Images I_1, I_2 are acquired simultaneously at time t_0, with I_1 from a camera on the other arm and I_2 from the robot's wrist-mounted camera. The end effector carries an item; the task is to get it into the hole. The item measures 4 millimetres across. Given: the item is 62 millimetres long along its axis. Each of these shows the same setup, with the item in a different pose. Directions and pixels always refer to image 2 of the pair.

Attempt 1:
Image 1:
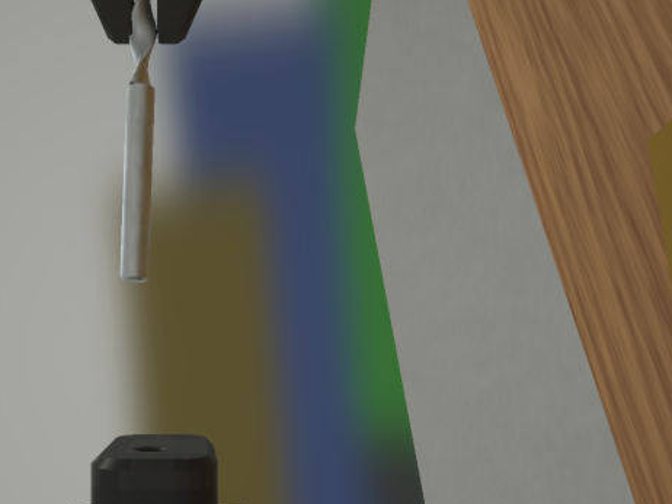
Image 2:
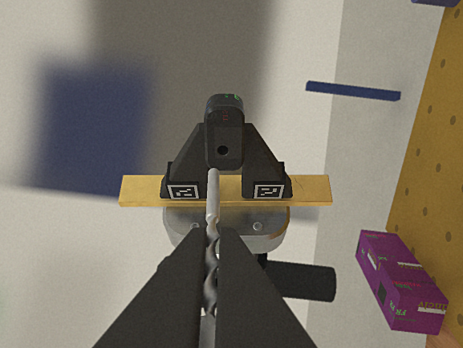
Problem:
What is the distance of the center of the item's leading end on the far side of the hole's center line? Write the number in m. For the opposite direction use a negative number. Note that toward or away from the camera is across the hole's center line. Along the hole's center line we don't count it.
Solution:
-0.0025

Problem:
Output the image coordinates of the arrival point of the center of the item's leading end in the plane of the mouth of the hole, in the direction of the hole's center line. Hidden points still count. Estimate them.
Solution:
(216, 144)

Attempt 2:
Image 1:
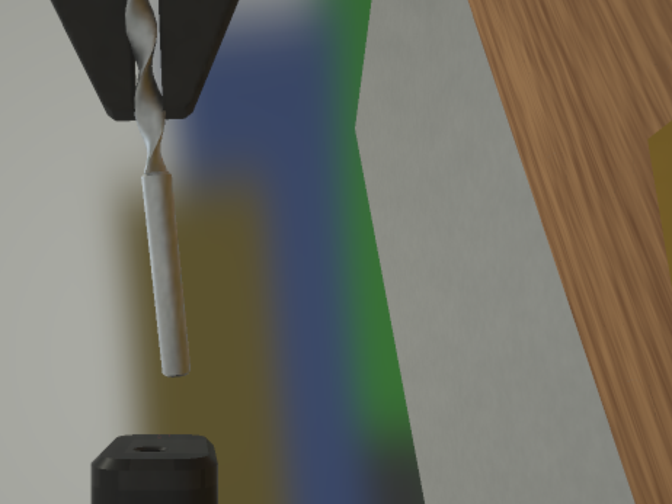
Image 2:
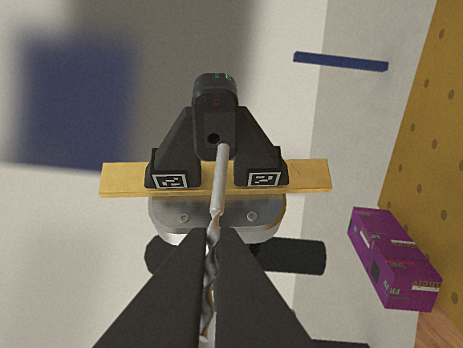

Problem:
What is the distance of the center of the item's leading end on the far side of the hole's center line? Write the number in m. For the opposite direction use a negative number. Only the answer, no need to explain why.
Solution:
-0.0025

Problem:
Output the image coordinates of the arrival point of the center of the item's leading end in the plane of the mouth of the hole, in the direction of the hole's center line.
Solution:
(223, 133)

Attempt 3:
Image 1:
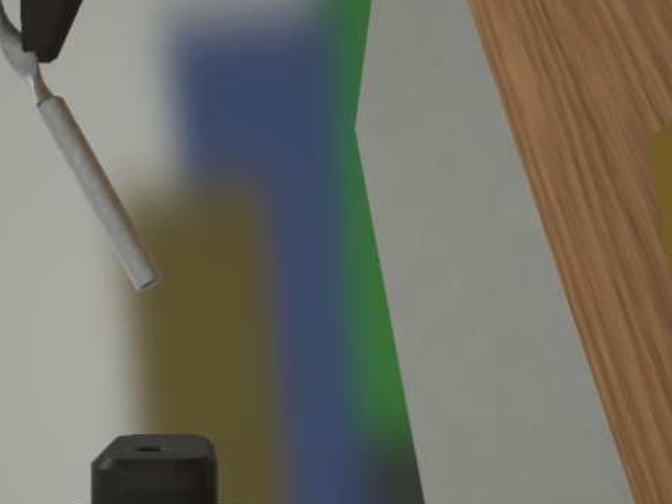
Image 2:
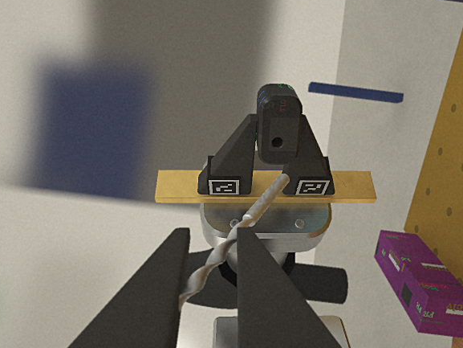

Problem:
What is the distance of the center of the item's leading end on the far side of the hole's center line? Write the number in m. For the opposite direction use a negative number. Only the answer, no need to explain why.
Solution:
0.0033

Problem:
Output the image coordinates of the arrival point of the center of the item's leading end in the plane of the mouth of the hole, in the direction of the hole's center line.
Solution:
(277, 150)
